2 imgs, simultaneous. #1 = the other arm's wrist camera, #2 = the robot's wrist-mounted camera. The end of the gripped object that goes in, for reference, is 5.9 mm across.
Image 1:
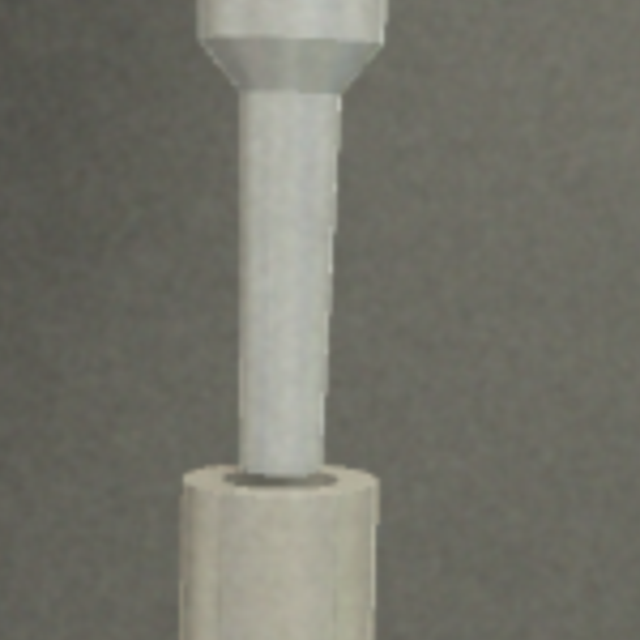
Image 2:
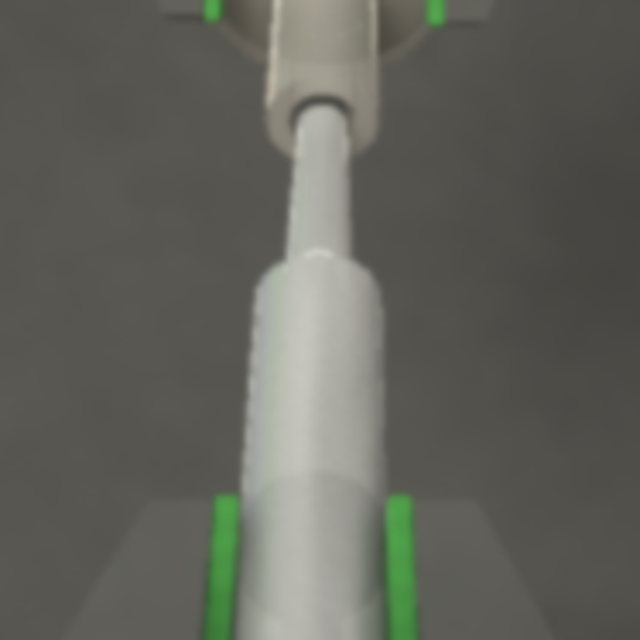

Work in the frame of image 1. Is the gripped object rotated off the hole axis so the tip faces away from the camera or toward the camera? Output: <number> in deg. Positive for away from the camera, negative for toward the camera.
0

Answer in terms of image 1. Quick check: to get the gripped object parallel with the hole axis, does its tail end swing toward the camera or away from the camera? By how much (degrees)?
0°
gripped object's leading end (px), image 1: (280, 468)
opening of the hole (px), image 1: (280, 479)
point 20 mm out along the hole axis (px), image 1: (289, 137)
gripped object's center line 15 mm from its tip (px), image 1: (287, 212)
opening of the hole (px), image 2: (322, 121)
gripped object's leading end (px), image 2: (322, 124)
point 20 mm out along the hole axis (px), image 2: (319, 256)
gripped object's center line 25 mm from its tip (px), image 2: (318, 300)
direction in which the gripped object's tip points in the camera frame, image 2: [-0.04, -0.56, 0.83]
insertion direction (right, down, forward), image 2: [-0.04, -0.56, 0.83]
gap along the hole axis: 0.6 mm
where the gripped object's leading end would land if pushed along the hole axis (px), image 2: (322, 121)
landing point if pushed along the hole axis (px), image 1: (280, 479)

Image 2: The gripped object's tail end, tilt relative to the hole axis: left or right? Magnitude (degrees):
0°

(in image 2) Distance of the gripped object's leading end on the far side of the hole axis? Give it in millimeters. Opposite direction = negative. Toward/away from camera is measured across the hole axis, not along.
0.0
